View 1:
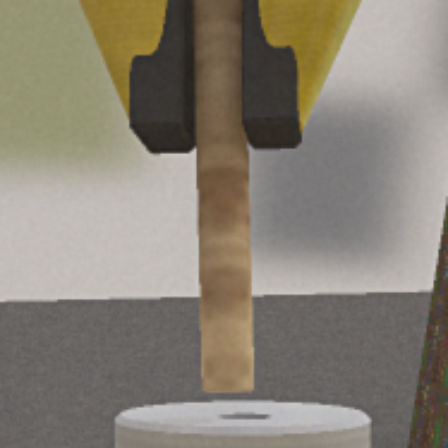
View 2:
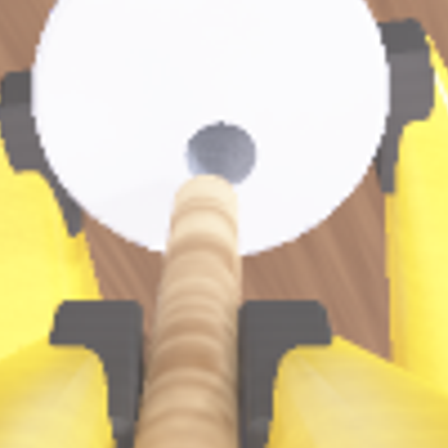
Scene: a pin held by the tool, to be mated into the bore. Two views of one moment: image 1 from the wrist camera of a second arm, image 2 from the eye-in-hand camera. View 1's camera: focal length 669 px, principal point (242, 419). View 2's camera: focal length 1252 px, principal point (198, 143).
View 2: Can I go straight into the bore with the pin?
Not yet. Swing the pin's tail end 5° further from the camera, pivoting on its leading end. Shift the pin 1 mm to the right and 3 mm nearer to the camera. Then guide it straight in.
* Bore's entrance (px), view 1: (244, 416)
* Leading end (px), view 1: (228, 392)
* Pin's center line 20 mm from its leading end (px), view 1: (223, 190)
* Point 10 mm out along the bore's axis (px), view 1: (244, 319)
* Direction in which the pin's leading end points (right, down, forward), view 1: [0.02, 1.00, 0.02]
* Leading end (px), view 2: (206, 204)
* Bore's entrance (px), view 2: (220, 155)
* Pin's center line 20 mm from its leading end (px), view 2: (197, 306)
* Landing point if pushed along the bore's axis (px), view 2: (205, 190)
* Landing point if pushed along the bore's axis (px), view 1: (228, 419)
